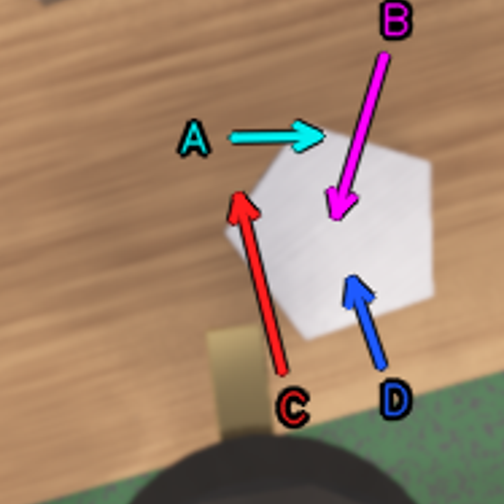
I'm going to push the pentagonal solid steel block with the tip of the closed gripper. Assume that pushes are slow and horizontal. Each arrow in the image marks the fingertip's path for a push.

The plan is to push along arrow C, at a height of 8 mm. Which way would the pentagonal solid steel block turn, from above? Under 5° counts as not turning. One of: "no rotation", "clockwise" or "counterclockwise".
clockwise
